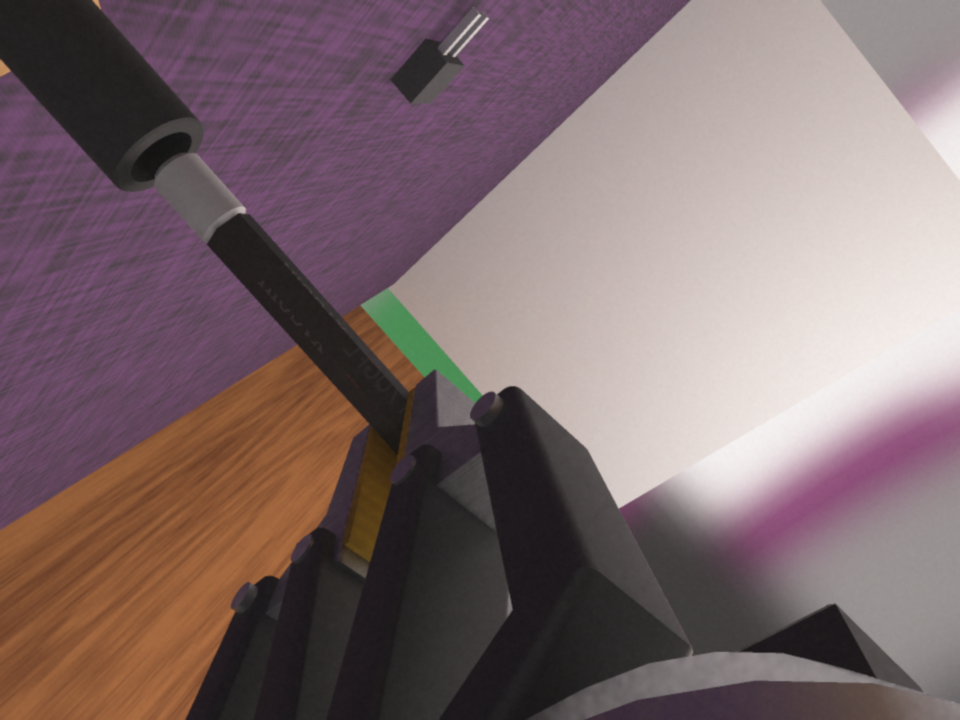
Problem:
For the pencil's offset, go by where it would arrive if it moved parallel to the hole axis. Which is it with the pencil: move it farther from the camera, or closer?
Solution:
Move it closer to the camera, 0.7 mm.
